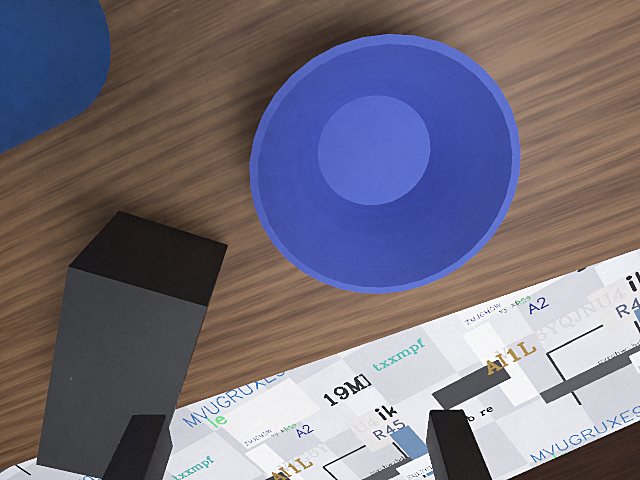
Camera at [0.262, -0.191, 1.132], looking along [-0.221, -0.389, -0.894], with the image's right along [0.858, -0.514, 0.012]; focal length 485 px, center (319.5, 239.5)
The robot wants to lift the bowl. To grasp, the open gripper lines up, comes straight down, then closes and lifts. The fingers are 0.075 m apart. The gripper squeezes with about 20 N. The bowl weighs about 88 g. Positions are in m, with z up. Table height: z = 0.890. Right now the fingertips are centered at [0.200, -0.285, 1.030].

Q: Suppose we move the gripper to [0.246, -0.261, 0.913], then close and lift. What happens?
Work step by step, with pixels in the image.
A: Open fingertips: [282, 160] and [442, 158]
Their height above the table: 0.023 m
Way in: a finger hits the bowl at [259, 190].
Answer: A finger hits the bowl on the way in.

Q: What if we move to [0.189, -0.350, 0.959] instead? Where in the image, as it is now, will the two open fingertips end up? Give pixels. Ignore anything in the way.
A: [277, 403] and [433, 401]

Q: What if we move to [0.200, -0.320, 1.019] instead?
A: [244, 468] and [464, 464]

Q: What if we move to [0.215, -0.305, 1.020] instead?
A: [254, 427] and [489, 423]
